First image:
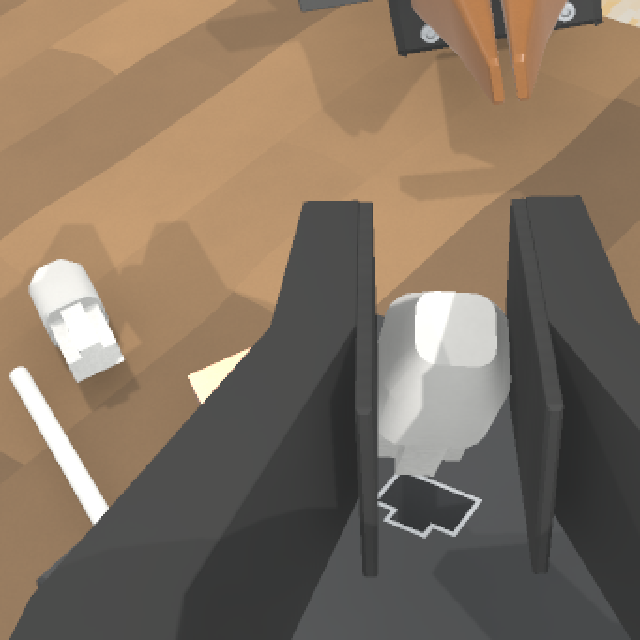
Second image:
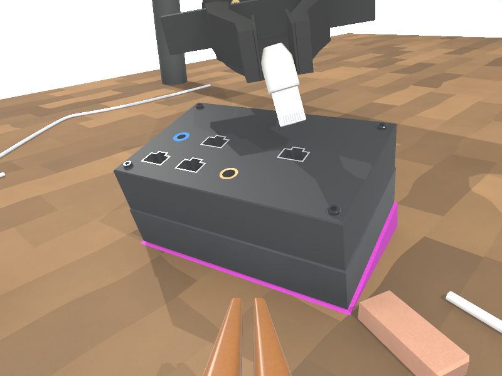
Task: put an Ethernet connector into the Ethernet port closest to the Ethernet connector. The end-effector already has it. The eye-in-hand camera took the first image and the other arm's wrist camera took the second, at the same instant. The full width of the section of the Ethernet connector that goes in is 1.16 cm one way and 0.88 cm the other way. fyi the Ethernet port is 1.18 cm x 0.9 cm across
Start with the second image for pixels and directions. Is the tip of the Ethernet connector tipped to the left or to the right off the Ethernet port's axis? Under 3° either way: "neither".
Right
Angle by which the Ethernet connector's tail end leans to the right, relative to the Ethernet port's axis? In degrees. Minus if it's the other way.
-8
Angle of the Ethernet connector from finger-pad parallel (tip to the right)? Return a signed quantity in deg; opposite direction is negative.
7
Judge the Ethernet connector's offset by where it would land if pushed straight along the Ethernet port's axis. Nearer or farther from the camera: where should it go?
nearer
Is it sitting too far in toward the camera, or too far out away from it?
Too far out away from it
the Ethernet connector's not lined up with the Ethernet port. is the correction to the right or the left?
to the left
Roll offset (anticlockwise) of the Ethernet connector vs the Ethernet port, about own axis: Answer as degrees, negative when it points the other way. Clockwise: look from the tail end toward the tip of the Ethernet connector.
31
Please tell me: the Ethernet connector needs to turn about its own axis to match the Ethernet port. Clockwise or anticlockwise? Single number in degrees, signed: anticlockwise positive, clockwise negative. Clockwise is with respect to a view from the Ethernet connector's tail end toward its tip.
-31
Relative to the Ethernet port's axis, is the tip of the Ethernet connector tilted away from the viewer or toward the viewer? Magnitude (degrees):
31° toward
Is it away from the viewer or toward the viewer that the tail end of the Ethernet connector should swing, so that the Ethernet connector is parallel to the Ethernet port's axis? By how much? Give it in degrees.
31° toward
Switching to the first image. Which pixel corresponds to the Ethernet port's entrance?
(426,501)
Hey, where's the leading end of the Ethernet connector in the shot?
(414,434)
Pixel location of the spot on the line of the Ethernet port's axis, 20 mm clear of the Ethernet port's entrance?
(427,385)
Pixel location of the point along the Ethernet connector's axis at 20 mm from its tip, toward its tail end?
(436,378)
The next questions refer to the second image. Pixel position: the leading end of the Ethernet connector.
(293,123)
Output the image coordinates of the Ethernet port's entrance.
(293,154)
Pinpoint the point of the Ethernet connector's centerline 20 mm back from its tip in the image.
(281,78)
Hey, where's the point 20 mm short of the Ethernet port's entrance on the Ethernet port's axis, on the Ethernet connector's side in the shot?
(288,116)
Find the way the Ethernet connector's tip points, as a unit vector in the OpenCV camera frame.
[0.27, 0.96, 0.09]
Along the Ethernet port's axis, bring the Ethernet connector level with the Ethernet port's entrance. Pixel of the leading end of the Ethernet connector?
(296,150)
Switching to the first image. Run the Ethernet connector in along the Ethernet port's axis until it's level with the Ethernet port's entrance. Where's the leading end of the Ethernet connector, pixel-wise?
(414,516)
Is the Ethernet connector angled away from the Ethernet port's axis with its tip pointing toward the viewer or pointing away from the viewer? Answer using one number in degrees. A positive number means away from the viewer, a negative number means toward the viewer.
31
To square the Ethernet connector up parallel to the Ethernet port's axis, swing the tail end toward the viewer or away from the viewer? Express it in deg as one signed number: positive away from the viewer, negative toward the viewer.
31
